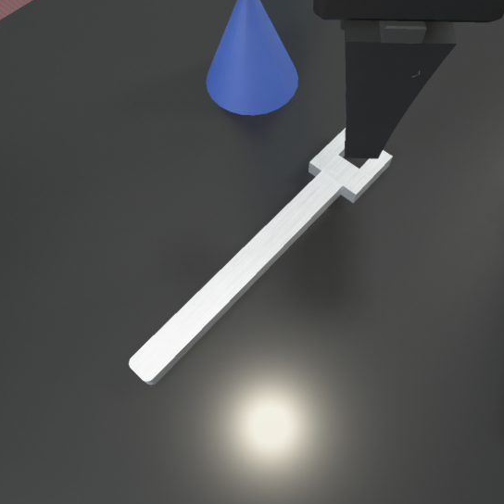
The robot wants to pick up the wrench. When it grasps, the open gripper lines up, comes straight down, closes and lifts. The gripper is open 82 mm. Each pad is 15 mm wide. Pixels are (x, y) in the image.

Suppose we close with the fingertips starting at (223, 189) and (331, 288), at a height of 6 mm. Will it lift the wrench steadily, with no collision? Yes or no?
Yes
